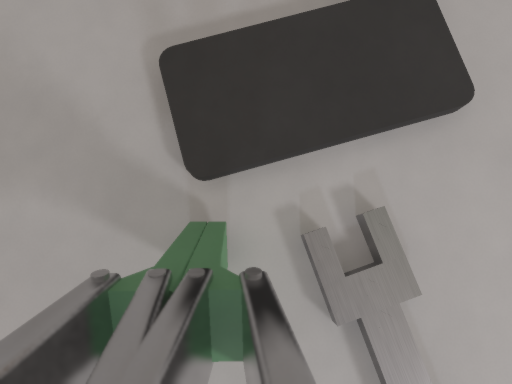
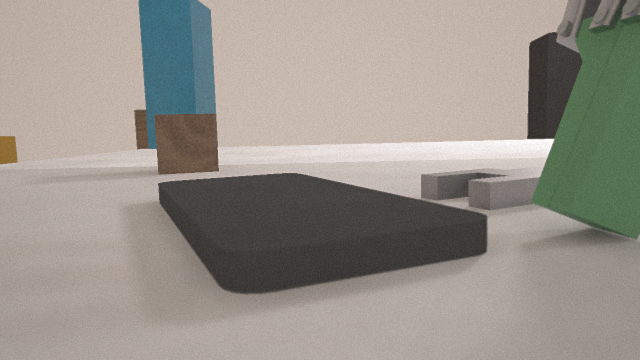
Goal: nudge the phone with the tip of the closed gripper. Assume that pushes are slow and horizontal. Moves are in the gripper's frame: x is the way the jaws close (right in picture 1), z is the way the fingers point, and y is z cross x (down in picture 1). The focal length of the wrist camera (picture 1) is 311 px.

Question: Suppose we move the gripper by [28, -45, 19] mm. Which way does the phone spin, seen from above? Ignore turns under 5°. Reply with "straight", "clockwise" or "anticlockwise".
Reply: clockwise
